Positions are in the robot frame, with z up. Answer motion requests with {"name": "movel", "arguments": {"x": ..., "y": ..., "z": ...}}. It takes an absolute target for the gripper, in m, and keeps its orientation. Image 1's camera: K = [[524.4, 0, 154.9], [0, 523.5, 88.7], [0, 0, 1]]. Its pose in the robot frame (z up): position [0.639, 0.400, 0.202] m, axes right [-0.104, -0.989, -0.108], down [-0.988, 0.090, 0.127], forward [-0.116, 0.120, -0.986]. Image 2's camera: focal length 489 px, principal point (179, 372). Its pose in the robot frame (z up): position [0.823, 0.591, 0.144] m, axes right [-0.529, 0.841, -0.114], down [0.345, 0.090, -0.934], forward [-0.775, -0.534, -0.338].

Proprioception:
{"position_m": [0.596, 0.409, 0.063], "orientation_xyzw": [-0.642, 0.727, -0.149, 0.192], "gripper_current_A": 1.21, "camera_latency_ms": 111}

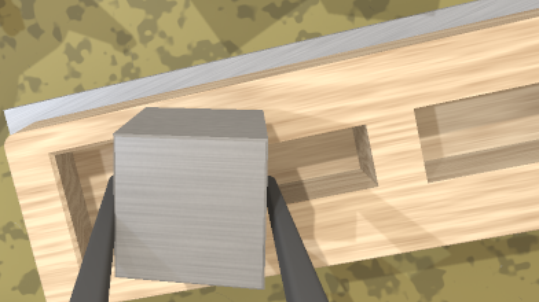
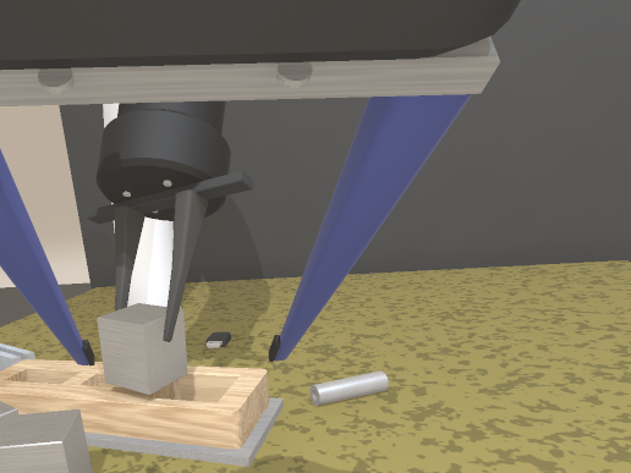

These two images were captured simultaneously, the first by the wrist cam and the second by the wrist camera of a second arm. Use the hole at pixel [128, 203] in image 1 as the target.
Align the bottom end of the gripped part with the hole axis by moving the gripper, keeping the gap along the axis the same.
{"name": "movel", "arguments": {"x": 0.582, "y": 0.436, "z": 0.063}}
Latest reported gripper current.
1.21 A
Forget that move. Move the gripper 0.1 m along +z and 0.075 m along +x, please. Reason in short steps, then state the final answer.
Now at [0.596, 0.409, 0.063]
Move by [0.075, 0.000, 0.100]
x: 0.596 + 0.075 = 0.671
y: 0.409 + 0.000 = 0.409
z: 0.063 + 0.100 = 0.163
So: {"name": "movel", "arguments": {"x": 0.671, "y": 0.409, "z": 0.163}}
